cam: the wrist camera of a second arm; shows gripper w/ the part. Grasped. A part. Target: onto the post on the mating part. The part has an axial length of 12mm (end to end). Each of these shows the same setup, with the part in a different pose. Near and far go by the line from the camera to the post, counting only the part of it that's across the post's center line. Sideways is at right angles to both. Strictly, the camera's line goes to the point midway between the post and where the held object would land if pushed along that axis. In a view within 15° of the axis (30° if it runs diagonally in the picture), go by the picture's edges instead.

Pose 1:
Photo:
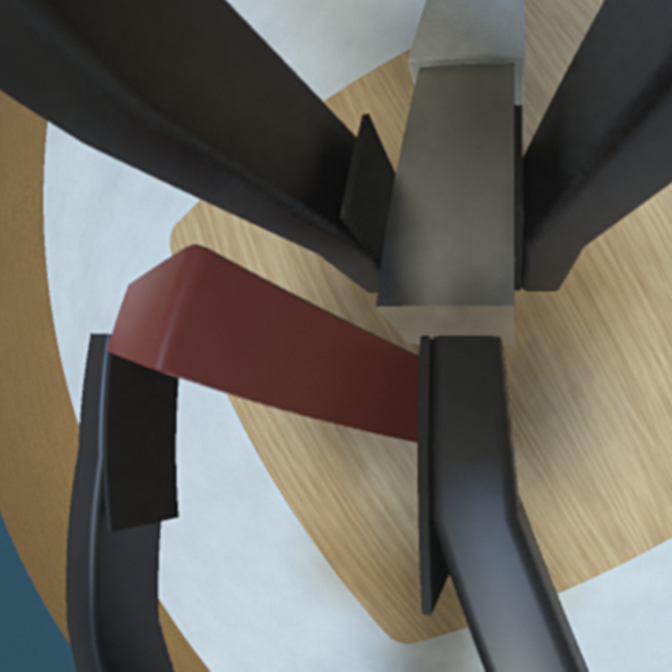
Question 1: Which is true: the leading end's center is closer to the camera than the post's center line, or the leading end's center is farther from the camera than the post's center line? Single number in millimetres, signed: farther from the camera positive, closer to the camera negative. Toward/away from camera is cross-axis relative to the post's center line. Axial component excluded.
-6.6

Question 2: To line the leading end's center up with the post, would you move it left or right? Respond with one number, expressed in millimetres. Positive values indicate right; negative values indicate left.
29.9

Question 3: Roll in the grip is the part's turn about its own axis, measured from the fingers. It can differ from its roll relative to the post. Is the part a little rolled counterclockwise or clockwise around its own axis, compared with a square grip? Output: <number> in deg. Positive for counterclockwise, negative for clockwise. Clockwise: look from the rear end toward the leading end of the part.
28
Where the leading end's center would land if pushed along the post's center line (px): (276, 293)

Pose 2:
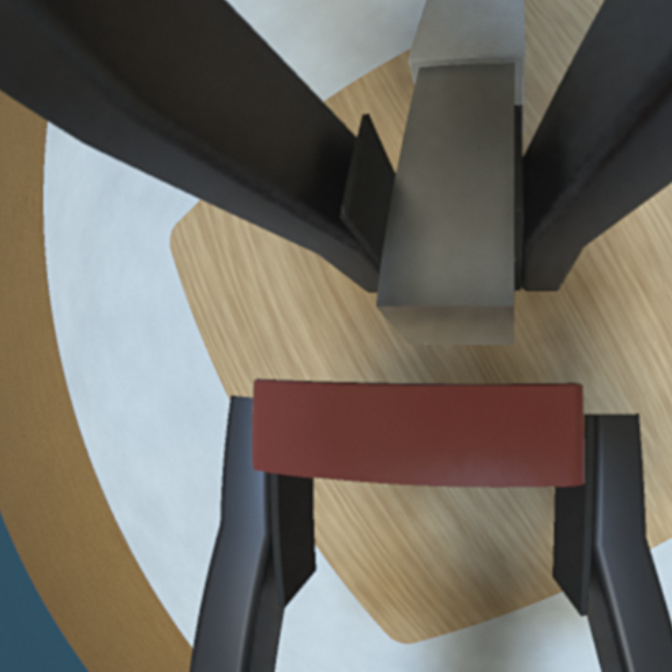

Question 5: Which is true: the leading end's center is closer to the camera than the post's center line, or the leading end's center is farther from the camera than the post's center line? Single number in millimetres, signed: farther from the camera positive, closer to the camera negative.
-3.4

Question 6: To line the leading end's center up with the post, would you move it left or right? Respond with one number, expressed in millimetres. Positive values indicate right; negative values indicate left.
2.8

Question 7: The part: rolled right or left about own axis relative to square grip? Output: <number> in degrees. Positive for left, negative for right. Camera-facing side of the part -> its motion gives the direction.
9
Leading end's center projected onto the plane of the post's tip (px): (436, 320)

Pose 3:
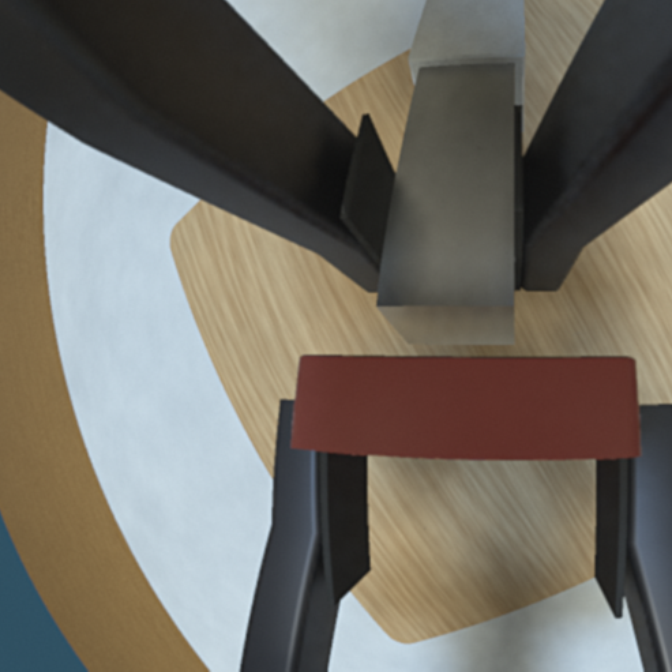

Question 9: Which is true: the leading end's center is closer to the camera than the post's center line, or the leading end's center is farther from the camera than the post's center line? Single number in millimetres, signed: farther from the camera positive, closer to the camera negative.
-4.0

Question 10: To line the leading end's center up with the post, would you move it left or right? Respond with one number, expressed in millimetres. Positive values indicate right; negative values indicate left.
-4.0

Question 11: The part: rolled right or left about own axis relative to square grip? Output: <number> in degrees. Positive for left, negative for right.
0
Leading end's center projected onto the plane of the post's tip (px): (476, 321)
